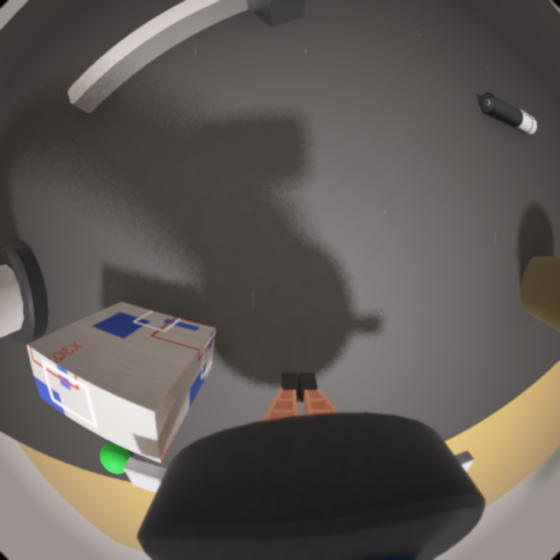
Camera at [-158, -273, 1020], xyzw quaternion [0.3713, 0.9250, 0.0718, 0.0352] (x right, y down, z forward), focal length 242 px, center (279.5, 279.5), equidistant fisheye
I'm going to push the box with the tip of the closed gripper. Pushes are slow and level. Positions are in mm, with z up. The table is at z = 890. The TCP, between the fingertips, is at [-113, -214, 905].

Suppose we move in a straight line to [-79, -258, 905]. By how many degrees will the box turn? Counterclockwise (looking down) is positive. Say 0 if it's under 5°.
0
